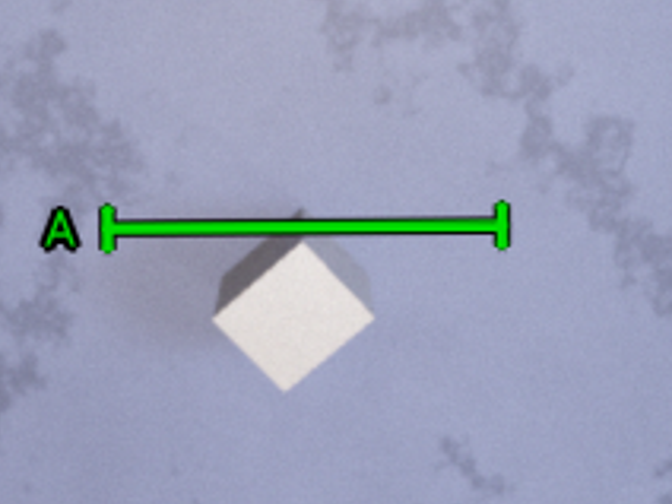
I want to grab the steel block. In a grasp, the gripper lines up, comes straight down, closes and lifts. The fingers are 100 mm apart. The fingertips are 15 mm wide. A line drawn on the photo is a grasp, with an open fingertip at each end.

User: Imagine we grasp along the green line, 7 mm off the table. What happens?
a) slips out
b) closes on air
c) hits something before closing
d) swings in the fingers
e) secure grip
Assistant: a
